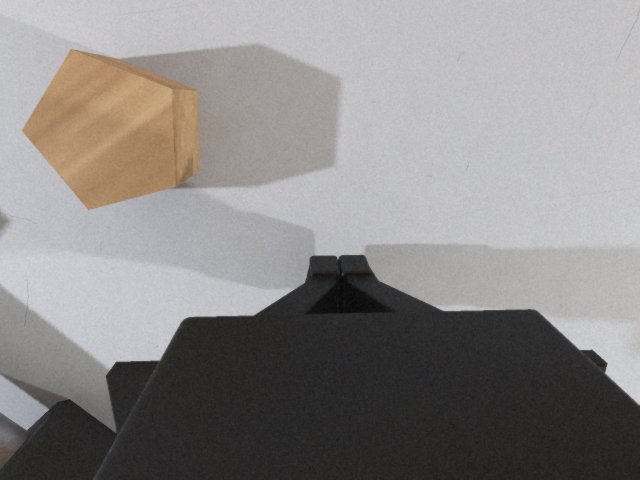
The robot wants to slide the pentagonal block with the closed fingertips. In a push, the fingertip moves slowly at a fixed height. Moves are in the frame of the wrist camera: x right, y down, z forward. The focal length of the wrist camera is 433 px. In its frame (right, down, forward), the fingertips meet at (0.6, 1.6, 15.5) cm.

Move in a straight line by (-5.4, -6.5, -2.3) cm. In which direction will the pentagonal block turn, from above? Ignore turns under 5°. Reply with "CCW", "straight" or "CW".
CCW

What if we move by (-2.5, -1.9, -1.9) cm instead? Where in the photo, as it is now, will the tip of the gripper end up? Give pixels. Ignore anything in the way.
(260, 232)

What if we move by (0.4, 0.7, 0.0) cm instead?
(348, 304)

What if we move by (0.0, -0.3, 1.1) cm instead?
(336, 275)
